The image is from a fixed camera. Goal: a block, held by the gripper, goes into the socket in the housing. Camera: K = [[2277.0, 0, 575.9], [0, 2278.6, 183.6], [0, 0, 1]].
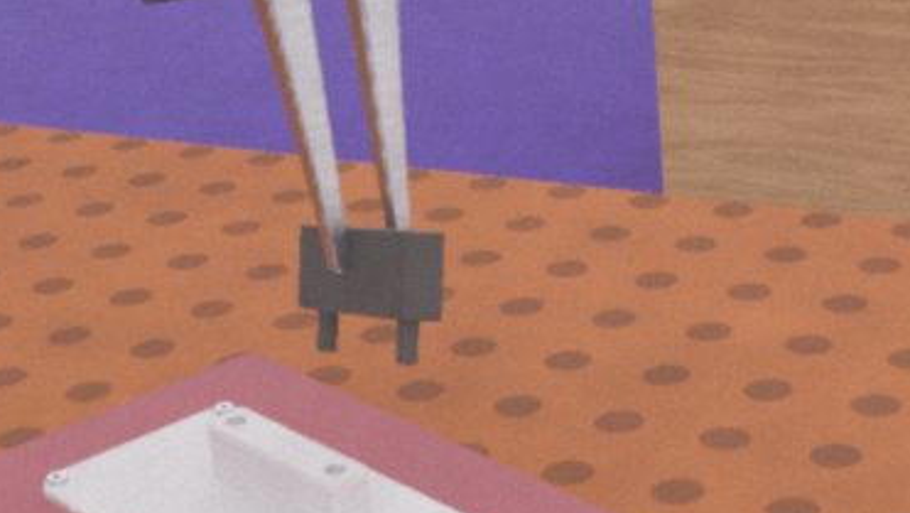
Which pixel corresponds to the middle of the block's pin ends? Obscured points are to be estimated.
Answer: (365, 357)

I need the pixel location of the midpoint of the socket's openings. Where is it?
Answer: (284, 444)

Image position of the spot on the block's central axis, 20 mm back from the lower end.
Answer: (368, 286)

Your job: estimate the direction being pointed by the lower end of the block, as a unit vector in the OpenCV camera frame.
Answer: [-0.03, 1.00, -0.01]

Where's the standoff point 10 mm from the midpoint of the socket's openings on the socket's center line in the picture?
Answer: (280, 411)

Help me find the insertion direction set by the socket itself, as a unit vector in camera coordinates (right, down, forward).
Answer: [0.07, 0.94, 0.35]

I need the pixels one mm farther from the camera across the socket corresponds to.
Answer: 1.6

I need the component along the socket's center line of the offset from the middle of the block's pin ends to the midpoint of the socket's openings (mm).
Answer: 16.6

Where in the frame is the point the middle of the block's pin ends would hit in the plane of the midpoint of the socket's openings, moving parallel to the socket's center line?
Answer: (371, 411)

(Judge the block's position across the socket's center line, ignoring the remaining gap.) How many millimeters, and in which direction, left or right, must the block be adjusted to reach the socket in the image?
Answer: 25.0 mm, left

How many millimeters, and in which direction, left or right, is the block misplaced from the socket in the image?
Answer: 25.0 mm, right

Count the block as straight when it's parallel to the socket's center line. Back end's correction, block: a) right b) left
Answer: b

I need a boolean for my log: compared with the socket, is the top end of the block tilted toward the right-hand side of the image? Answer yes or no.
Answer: yes

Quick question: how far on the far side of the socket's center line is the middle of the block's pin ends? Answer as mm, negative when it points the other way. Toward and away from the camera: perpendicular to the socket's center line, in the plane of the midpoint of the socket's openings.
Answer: 13.9

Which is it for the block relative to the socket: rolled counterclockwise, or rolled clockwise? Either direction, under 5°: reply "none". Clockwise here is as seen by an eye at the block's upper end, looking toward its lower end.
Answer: clockwise

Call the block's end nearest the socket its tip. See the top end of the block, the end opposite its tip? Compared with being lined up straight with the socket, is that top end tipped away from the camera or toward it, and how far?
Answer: Away from the camera, 20 degrees.

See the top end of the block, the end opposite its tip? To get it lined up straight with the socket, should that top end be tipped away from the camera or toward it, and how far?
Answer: Toward the camera, 20 degrees.
